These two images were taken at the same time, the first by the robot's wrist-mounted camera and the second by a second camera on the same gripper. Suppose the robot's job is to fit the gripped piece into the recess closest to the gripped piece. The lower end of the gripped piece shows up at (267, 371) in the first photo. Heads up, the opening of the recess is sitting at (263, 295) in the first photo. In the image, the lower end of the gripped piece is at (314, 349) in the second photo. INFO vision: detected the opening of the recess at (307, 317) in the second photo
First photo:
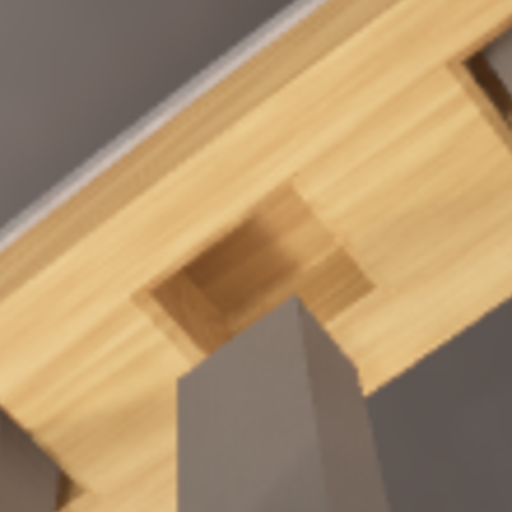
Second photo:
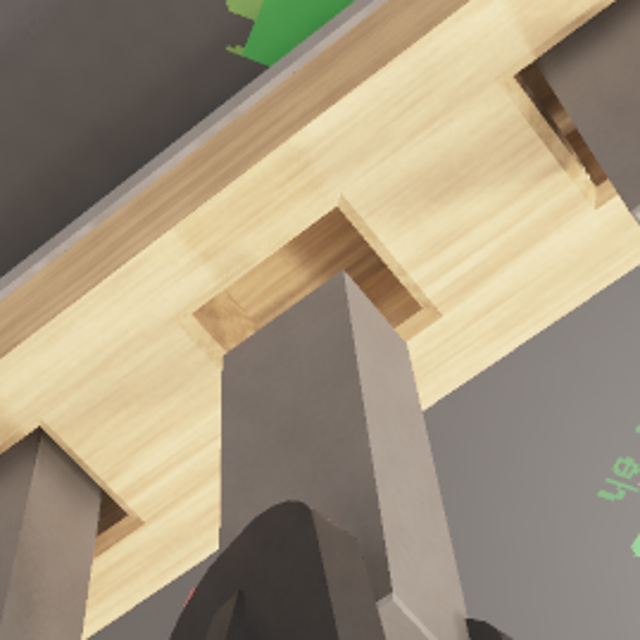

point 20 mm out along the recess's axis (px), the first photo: (271, 376)
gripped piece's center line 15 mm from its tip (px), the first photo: (274, 440)
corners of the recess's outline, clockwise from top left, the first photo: (147, 297), (292, 190), (378, 293), (234, 394)
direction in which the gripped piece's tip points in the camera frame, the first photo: [0.00, -0.46, 0.89]
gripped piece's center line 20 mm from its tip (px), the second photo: (324, 447)
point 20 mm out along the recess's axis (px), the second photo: (316, 402)
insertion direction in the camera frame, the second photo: [0.00, -0.45, 0.89]
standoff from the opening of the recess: 13.5 mm
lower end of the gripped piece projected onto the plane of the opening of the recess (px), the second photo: (308, 294)
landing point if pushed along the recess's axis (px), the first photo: (262, 317)
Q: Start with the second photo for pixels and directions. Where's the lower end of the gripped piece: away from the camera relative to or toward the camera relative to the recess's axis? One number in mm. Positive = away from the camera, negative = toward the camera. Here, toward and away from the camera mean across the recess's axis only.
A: -2.8
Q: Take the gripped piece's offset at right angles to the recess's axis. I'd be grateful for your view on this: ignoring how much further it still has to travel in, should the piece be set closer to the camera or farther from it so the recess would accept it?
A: farther
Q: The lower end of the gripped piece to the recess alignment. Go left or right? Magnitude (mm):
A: 0.4 mm left
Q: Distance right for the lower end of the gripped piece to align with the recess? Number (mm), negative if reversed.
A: -0.4
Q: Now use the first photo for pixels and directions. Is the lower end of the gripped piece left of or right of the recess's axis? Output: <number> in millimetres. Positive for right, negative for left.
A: -0.4
